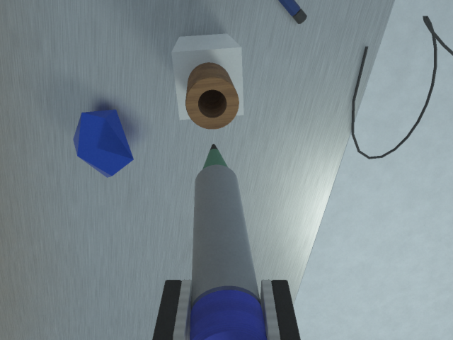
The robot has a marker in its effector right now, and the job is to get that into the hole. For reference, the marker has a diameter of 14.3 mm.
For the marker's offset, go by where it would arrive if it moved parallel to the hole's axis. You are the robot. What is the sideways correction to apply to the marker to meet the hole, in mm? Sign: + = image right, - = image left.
+2.2 mm
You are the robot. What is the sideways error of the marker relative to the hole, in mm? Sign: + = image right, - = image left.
-2.2 mm
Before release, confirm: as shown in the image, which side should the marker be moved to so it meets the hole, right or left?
Right
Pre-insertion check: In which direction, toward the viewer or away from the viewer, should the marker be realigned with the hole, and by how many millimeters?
Toward the viewer, 3.1 mm
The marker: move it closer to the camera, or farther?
Closer
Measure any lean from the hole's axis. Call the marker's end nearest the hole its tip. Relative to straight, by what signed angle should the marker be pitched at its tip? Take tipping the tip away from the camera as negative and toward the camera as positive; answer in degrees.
-2°
